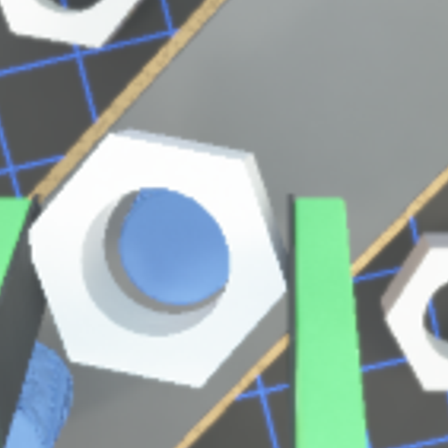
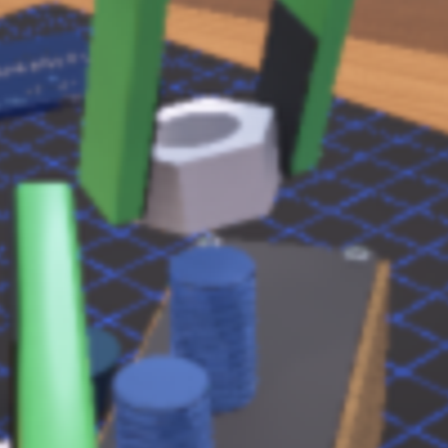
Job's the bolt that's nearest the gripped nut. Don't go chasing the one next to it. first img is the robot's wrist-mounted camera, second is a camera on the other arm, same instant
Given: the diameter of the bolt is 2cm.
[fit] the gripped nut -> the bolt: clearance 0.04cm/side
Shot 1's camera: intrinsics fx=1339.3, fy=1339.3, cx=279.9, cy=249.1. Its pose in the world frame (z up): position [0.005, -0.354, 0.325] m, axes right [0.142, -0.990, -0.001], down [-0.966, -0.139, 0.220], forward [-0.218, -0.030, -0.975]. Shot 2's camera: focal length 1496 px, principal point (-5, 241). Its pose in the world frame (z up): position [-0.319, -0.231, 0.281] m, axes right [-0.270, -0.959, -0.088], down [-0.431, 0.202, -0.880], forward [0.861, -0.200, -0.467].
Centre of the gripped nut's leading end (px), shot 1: (172, 245)
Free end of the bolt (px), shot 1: (178, 248)
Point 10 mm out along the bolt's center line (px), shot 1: (173, 262)
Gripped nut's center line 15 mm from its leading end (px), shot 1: (157, 260)
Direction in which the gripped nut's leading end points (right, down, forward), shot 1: [0.06, -0.14, 0.99]
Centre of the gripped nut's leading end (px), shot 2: (202, 199)
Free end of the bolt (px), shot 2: (211, 264)
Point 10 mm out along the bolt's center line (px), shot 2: (210, 225)
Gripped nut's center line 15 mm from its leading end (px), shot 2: (194, 137)
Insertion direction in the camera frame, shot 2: [0.09, 0.88, 0.47]
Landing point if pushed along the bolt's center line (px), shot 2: (204, 257)
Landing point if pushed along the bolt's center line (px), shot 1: (179, 226)
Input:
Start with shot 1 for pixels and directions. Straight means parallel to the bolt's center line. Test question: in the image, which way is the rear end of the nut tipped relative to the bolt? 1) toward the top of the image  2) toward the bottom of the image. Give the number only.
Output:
1
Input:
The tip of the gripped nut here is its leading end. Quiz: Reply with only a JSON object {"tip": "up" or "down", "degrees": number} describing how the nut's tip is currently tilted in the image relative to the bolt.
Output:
{"tip": "down", "degrees": 5}
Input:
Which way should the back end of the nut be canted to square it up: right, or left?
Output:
It should be canted right.
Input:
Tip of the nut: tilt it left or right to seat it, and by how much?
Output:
Left by 3°
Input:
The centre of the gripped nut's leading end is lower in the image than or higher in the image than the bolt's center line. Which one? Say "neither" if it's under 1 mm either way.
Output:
Higher
